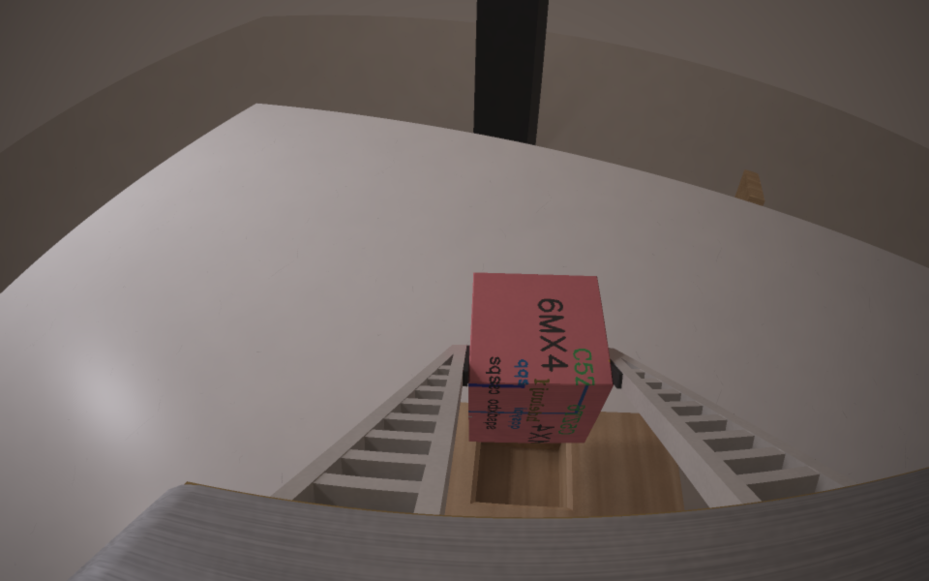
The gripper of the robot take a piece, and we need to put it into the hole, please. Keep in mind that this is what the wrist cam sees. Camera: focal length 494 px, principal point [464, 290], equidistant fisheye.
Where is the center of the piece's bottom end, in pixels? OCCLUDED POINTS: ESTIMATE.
[526, 392]

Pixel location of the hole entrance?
[523, 463]

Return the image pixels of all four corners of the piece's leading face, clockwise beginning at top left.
[473, 345], [576, 347], [584, 443], [468, 441]

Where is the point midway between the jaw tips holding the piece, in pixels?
[534, 353]

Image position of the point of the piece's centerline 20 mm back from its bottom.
[532, 361]

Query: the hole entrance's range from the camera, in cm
21.4 cm

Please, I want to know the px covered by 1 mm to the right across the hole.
2.3

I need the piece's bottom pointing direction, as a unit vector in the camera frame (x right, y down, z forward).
[0.01, 0.64, 0.77]

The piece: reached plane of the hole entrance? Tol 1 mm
No

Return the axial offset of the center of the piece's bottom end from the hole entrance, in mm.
54.0

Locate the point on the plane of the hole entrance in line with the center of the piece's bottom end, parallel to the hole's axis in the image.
[511, 464]

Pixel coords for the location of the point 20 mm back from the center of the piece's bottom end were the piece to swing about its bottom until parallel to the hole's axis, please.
[533, 354]

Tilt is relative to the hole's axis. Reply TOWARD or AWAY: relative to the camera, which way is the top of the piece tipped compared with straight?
TOWARD

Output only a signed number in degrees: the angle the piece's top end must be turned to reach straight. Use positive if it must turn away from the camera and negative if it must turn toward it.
7

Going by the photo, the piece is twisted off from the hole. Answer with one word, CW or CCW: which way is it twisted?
CCW

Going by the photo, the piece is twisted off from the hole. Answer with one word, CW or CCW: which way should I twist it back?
CW

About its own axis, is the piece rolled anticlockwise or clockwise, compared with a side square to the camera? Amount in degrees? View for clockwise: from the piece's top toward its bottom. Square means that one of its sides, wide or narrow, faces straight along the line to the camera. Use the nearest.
11° anticlockwise

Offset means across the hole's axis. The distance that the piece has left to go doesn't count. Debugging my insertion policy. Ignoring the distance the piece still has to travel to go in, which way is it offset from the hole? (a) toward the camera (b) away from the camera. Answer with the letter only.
a

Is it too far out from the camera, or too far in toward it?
Too far in toward the camera, 2.1 mm.
